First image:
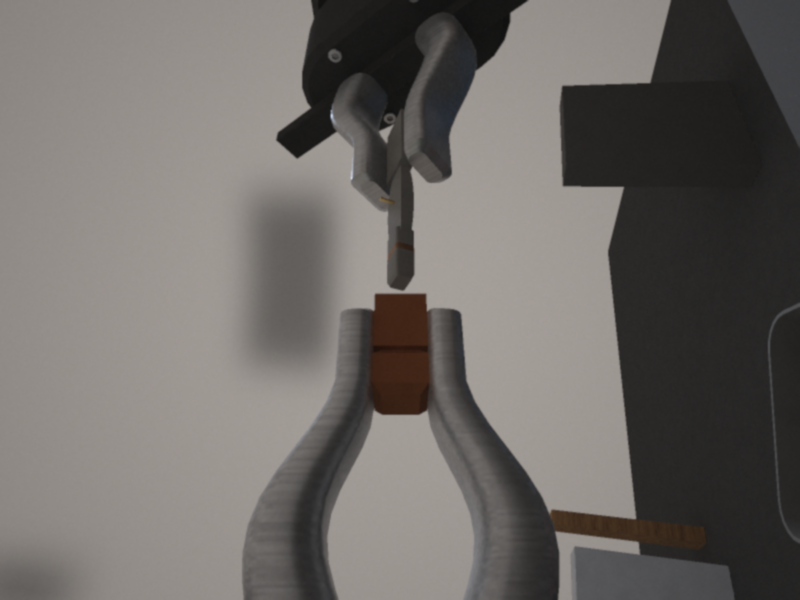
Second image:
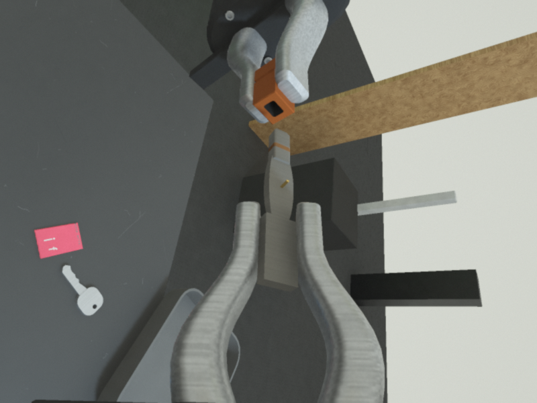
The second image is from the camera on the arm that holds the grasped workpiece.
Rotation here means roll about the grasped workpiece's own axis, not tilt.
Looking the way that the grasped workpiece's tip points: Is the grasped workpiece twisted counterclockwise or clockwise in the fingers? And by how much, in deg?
clockwise, 30.6°
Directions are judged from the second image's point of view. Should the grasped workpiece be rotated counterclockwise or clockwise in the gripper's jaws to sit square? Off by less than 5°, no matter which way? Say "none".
counterclockwise
